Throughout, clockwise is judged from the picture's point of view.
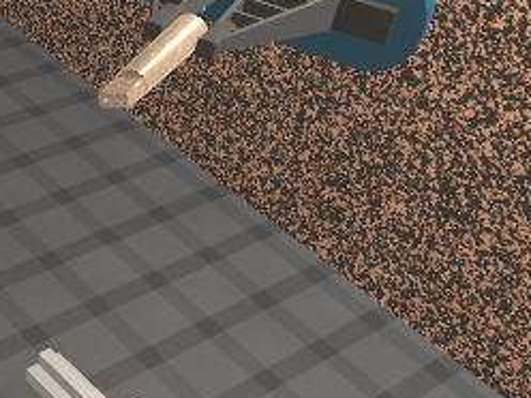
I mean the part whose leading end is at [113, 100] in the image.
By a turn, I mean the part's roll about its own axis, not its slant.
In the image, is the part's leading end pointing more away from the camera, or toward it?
Toward

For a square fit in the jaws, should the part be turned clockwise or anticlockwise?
Clockwise
